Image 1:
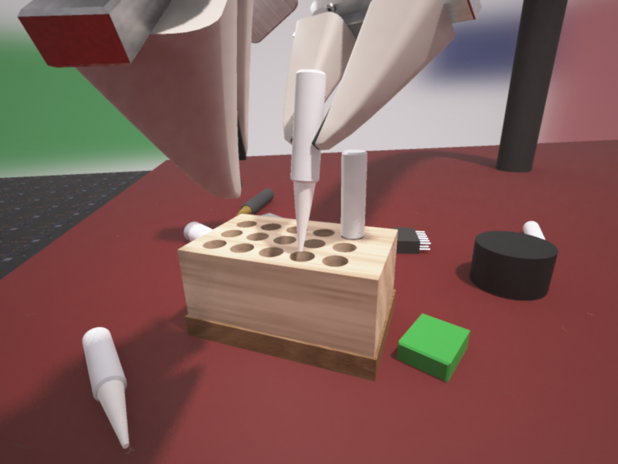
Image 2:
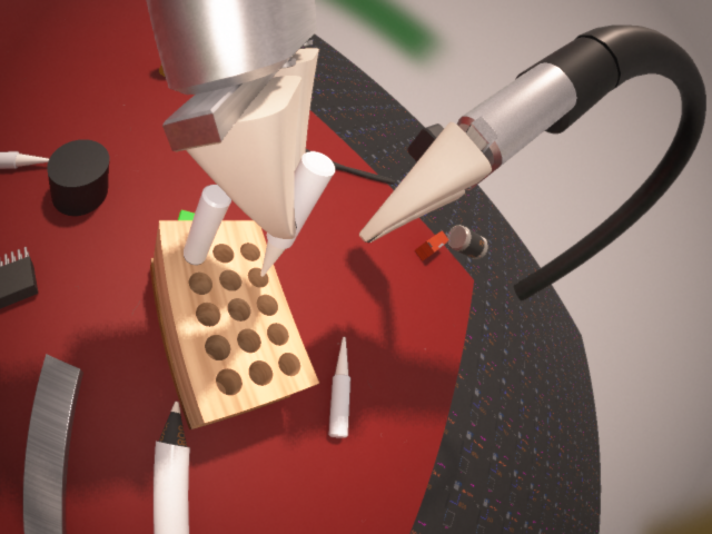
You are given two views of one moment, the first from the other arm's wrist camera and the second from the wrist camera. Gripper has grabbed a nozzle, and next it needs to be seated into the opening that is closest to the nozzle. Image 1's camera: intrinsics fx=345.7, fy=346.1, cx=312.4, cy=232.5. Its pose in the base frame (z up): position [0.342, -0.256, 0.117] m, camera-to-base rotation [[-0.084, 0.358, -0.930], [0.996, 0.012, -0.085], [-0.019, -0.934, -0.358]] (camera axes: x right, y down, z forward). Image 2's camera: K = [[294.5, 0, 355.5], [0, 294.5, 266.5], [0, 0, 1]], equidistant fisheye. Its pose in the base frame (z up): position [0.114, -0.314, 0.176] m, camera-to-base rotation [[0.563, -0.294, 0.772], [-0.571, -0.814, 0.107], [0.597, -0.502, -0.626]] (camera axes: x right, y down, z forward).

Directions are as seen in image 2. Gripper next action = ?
Tilt the nozzle's top 7° to the right and 4° away from the viewer, pivoting on its tip. Move the nozzle 0.9 mm to the left. Then guide it straight in.
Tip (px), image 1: [300, 250]
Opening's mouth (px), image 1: [302, 256]
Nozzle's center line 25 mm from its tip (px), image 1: [303, 196]
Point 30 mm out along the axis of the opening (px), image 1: [300, 192]
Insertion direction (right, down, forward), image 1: [0.02, 0.93, 0.36]
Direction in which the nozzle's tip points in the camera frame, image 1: [-0.07, 0.97, 0.25]
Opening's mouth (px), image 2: [258, 277]
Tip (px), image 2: [262, 275]
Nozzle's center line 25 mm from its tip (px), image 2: [275, 247]
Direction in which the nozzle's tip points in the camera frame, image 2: [-0.48, 0.52, 0.70]
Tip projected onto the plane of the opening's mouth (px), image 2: [260, 277]
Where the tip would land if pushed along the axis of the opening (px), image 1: [300, 257]
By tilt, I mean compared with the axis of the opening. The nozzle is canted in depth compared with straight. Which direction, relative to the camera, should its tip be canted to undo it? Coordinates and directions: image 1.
Away from the camera
